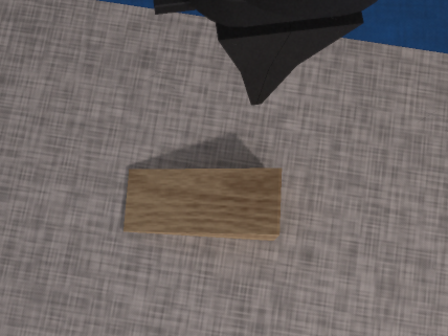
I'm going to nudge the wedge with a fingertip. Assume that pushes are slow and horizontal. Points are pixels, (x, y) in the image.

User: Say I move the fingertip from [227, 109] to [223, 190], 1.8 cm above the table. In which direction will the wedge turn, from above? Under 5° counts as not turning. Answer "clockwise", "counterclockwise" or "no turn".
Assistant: no turn
